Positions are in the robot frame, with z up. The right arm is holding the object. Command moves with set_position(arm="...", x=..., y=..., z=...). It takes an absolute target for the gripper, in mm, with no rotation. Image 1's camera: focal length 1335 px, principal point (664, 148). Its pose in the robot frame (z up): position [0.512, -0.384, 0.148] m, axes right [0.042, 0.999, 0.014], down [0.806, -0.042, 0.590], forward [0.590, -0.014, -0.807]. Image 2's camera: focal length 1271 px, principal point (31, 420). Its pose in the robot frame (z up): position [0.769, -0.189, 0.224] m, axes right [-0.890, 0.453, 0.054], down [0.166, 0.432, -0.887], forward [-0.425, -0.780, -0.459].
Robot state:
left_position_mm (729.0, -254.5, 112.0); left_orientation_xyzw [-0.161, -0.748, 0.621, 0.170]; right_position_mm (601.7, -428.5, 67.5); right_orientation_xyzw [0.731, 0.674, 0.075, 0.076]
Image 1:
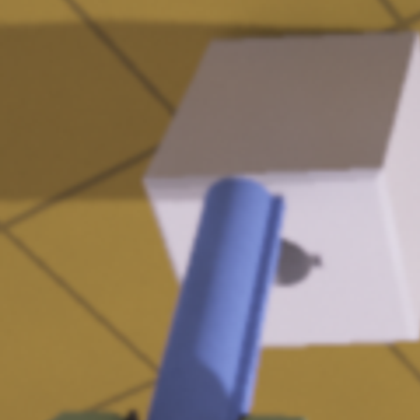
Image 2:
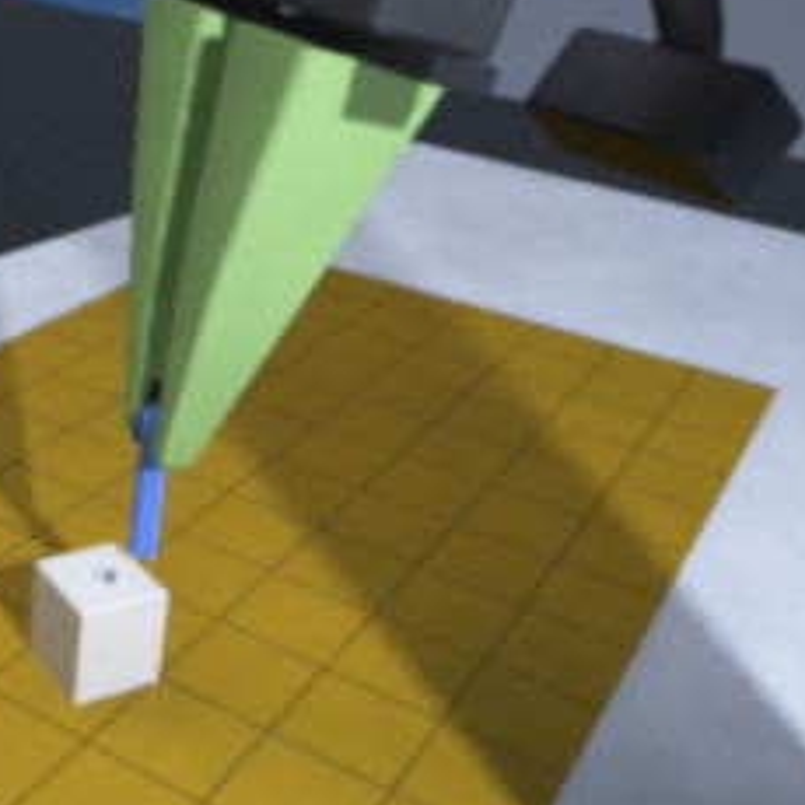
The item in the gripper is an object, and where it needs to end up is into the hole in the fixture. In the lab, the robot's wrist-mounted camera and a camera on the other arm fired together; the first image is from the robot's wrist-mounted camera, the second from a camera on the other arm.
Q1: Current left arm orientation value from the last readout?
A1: [-0.161, -0.748, 0.621, 0.170]
